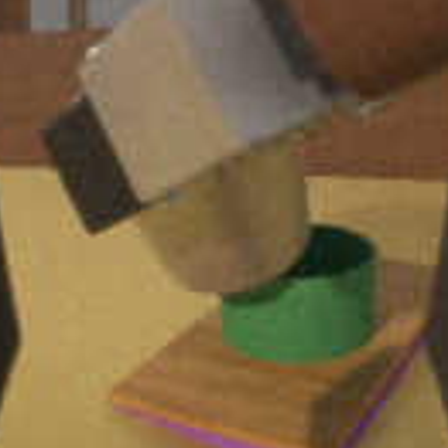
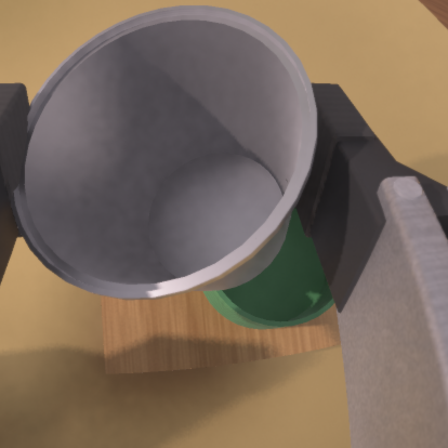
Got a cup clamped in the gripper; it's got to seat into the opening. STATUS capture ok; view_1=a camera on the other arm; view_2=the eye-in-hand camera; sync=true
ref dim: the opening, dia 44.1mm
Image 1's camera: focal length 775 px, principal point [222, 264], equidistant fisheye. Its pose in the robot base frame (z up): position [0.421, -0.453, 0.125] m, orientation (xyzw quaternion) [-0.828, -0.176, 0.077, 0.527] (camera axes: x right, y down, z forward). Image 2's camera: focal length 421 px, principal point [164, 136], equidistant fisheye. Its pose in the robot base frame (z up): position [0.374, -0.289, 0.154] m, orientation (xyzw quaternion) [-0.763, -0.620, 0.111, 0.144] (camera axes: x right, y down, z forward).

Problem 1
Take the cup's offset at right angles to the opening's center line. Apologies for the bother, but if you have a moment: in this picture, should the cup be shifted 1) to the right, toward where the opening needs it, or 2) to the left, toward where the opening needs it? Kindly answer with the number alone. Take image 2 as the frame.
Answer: 1
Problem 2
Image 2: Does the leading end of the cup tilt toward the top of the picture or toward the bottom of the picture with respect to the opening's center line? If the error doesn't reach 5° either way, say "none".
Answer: none
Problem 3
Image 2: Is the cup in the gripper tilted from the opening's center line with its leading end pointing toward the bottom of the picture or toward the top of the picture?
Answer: down
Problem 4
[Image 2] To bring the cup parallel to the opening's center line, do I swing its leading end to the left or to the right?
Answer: left
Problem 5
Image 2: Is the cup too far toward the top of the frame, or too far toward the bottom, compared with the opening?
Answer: Too far toward the top
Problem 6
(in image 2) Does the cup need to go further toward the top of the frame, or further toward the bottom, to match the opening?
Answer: Further toward the bottom
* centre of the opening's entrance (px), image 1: [297, 249]
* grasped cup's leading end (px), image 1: [236, 243]
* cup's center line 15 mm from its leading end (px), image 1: [221, 199]
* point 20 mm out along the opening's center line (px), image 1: [297, 184]
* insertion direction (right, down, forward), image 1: [0.04, 0.92, 0.38]
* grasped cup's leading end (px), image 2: [215, 217]
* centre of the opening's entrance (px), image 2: [282, 247]
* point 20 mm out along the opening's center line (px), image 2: [302, 229]
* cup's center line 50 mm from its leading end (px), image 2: [144, 128]
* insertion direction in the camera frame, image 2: [0.00, 0.46, 0.89]
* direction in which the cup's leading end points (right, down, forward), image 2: [0.35, 0.48, 0.80]
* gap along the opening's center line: 7.5 mm
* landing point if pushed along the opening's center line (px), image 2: [212, 224]
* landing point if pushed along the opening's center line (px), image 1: [237, 268]
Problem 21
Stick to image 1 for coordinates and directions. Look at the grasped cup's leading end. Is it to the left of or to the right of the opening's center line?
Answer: left
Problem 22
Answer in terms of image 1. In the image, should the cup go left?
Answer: No
